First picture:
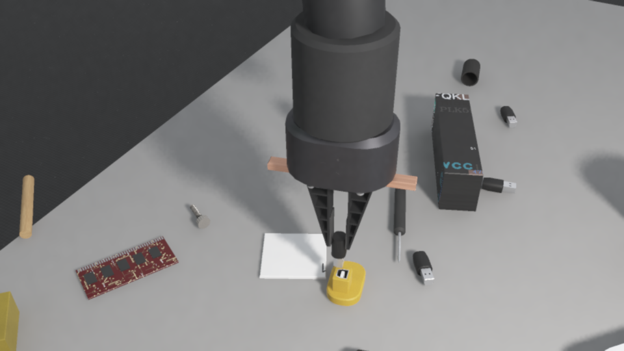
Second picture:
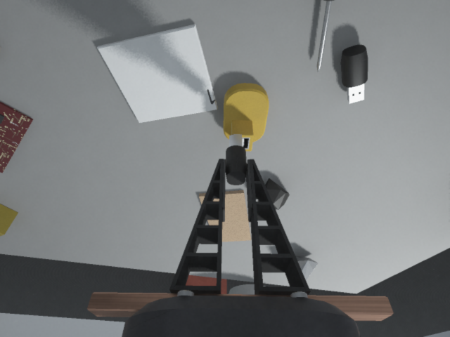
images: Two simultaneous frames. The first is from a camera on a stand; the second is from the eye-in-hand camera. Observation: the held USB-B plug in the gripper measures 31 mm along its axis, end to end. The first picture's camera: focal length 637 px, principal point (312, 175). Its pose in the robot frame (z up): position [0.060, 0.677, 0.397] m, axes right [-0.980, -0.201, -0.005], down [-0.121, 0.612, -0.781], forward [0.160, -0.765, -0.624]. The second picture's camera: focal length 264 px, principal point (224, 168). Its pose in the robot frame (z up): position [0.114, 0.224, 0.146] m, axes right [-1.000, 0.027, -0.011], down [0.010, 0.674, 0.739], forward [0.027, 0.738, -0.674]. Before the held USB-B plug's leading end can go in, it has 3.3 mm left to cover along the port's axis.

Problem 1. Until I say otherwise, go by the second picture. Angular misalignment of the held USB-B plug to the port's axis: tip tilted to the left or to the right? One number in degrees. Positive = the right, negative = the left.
0

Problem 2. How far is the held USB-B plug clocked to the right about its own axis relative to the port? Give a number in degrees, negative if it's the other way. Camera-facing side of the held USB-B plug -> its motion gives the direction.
-1

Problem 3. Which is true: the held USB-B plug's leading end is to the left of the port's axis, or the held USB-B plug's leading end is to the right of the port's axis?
left

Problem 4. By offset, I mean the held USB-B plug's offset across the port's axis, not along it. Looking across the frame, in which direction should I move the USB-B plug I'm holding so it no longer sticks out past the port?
To the right.

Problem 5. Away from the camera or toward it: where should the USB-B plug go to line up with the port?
Away from it

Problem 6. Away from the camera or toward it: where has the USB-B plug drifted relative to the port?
Toward it

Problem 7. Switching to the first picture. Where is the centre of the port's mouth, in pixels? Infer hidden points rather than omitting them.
(342, 273)

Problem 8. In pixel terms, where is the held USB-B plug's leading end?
(338, 263)

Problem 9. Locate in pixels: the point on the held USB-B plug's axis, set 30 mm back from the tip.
(339, 236)

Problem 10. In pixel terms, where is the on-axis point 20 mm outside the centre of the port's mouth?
(343, 255)

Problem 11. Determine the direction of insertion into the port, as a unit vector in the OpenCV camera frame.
[0.01, 0.78, 0.62]

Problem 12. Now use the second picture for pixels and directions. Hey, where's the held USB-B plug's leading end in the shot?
(235, 139)

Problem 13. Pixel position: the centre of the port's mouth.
(242, 143)

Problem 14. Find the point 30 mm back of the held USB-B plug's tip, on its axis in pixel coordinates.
(236, 177)

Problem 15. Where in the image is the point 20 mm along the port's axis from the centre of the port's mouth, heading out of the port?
(243, 166)

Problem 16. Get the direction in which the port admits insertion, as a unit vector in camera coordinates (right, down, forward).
[0.01, -0.74, 0.67]

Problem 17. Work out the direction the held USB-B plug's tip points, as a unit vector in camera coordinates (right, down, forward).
[0.01, -0.74, 0.67]

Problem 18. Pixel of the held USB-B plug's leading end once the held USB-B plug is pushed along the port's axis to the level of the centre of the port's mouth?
(235, 135)

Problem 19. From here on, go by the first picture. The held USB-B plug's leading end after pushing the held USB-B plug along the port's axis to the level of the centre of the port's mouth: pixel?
(338, 266)

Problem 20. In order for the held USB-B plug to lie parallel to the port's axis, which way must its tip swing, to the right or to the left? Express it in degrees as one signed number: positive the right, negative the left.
0
